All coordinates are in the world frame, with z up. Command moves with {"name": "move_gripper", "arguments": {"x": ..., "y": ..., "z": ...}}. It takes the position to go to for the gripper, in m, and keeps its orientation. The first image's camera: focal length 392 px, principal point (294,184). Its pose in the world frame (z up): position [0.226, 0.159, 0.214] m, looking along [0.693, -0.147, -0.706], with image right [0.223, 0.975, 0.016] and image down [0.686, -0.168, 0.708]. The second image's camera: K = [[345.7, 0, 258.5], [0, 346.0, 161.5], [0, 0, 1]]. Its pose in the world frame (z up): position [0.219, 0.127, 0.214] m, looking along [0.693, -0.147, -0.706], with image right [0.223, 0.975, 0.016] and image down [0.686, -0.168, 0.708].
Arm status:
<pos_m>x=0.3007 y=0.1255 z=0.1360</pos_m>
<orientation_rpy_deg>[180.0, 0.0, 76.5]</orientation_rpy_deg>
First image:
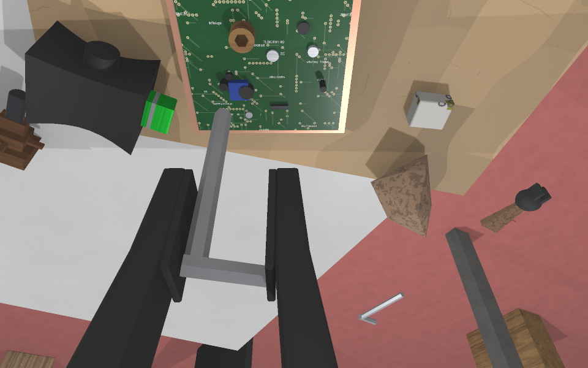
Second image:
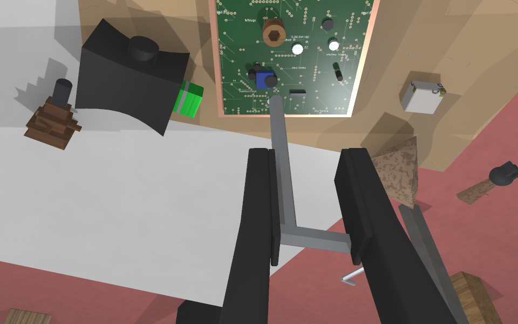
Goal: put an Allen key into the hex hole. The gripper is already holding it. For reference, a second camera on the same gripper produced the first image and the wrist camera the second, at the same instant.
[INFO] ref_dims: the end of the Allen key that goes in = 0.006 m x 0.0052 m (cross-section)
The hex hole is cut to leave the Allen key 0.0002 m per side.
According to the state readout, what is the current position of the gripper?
x=0.3007 y=0.1255 z=0.1360
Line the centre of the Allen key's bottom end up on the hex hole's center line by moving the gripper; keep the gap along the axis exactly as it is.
{"name": "move_gripper", "arguments": {"x": 0.3008, "y": 0.1276, "z": 0.1360}}
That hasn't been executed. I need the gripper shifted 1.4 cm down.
{"name": "move_gripper", "arguments": {"x": 0.3007, "y": 0.1255, "z": 0.1220}}
